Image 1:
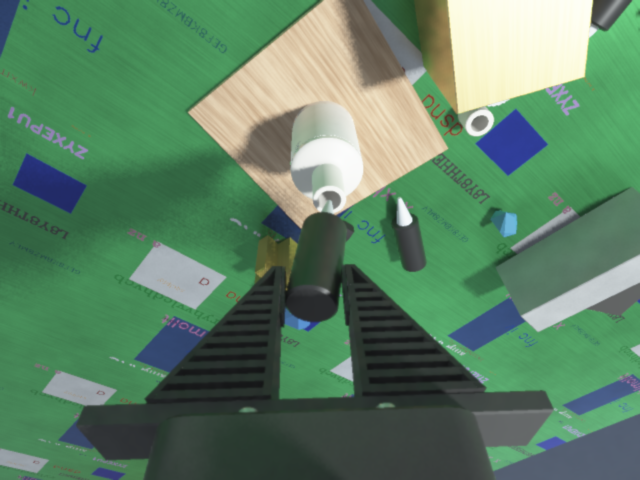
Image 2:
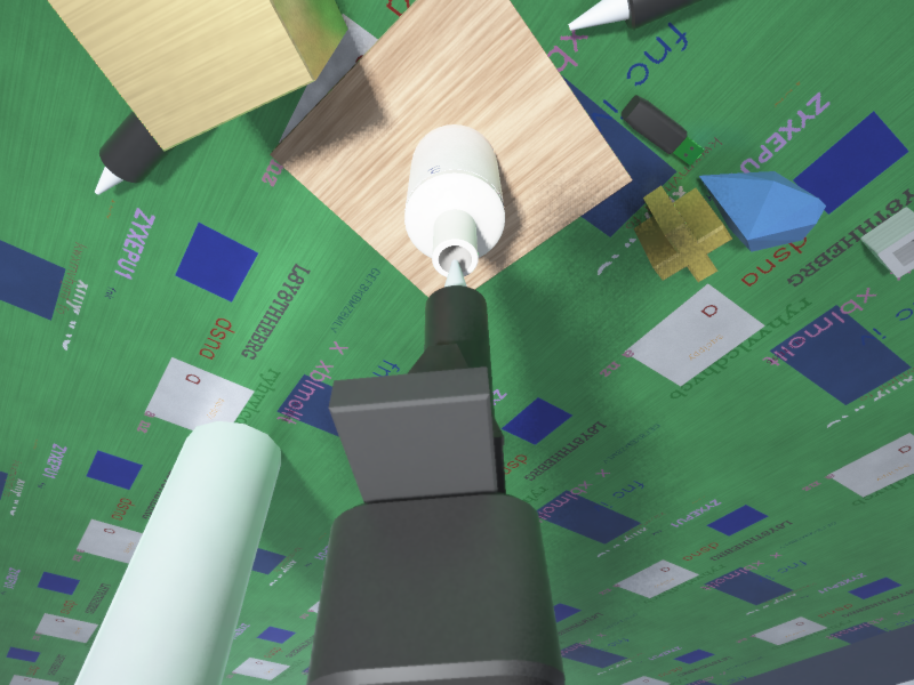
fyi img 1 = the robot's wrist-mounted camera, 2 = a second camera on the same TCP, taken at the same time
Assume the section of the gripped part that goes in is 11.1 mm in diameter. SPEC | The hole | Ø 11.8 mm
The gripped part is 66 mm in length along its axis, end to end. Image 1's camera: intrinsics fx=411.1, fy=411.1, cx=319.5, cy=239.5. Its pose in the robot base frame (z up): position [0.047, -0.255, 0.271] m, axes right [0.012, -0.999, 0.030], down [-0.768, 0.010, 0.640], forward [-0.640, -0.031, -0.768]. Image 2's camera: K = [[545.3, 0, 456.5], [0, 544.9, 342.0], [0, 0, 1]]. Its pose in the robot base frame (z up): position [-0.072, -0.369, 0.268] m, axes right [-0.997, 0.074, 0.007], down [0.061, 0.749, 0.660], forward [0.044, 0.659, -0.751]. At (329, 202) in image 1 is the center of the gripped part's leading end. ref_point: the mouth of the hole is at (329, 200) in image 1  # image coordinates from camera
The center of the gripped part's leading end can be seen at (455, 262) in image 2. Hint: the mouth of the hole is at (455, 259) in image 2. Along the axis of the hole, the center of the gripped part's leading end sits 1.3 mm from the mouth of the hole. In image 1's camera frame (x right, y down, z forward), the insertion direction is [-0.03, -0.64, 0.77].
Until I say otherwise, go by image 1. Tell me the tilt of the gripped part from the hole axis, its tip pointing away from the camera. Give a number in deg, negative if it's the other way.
1
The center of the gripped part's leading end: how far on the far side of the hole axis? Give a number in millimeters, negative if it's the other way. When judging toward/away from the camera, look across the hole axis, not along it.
0.0
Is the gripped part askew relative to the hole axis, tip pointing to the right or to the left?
right
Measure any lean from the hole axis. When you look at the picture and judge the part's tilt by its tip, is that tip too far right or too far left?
The tip is too far right.
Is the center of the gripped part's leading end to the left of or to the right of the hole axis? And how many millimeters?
left, 0.1 mm
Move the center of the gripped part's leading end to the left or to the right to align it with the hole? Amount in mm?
right, 0.1 mm
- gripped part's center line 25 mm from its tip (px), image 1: (323, 234)
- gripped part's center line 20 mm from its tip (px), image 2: (456, 303)
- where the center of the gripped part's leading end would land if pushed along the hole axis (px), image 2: (455, 260)
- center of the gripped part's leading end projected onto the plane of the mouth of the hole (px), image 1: (329, 200)
